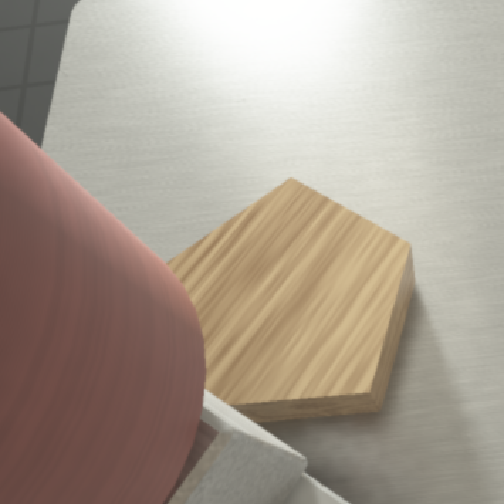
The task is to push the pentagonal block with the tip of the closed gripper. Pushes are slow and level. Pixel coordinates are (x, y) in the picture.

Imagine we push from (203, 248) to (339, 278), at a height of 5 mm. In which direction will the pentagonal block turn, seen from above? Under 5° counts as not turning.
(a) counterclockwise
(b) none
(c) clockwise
c
